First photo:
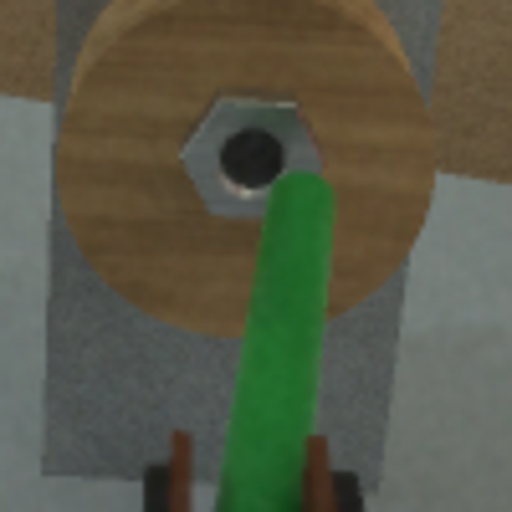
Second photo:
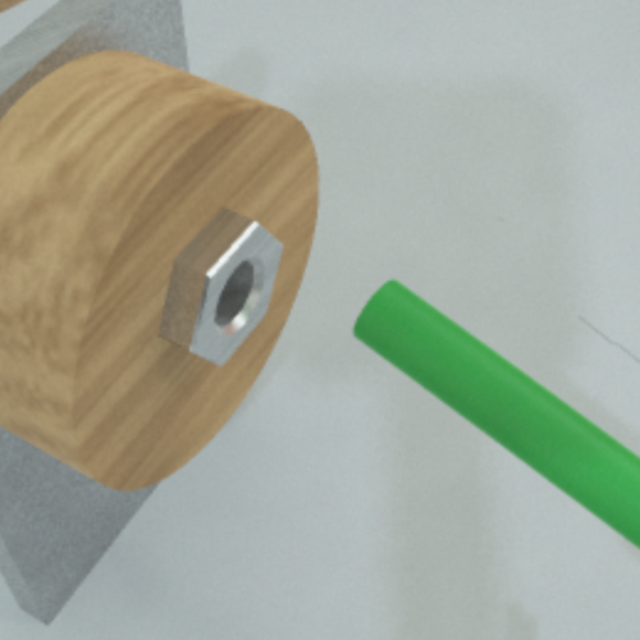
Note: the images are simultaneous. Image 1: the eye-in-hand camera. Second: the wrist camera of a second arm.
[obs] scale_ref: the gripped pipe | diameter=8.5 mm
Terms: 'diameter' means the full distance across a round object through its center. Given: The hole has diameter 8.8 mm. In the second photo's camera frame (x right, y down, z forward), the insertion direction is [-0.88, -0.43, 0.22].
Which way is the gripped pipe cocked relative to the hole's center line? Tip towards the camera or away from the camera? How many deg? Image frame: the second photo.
3° towards
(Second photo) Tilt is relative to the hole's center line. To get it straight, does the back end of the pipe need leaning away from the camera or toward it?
Toward the camera
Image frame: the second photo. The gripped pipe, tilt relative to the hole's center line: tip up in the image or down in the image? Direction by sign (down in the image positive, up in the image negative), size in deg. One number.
-11
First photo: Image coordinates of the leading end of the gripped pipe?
[301, 200]
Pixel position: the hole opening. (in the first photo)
[253, 162]
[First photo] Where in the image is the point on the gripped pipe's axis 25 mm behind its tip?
[284, 325]
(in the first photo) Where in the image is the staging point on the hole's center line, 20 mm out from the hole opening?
[259, 228]
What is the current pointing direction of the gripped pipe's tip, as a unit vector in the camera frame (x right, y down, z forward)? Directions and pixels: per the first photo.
[0.15, -0.47, 0.87]
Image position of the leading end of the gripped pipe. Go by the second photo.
[375, 308]
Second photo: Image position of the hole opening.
[240, 296]
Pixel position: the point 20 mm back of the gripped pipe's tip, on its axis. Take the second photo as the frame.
[509, 406]
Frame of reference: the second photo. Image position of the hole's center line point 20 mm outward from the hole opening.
[379, 362]
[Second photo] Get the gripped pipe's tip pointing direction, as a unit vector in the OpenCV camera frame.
[-0.79, -0.59, 0.16]
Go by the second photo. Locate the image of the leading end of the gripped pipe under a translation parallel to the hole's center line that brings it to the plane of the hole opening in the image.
[262, 256]
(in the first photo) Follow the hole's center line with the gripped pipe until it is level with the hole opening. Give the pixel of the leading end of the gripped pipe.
[293, 148]
